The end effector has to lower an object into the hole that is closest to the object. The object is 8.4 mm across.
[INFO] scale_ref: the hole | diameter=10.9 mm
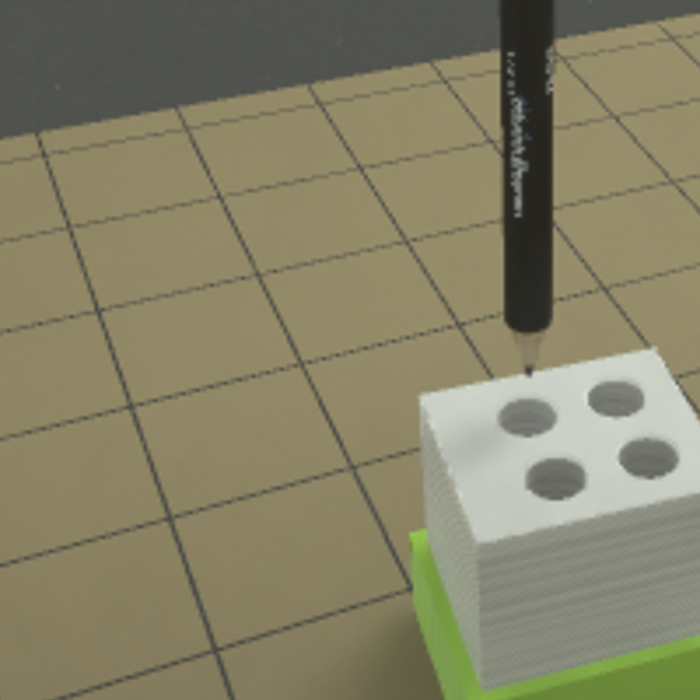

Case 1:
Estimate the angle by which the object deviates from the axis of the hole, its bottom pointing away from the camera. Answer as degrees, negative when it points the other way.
0.0
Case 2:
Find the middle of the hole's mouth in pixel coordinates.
[527, 414]
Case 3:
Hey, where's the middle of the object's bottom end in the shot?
[528, 375]
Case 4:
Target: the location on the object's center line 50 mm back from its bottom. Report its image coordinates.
[527, 137]
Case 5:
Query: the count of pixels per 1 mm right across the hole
5.5
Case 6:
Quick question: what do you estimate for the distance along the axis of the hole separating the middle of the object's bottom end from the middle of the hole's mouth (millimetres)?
8 mm
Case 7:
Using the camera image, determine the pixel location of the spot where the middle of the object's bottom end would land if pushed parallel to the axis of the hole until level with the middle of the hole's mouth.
[528, 411]
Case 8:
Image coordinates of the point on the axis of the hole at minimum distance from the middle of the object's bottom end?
[526, 379]
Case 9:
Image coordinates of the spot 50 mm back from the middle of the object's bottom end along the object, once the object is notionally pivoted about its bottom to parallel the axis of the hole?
[527, 137]
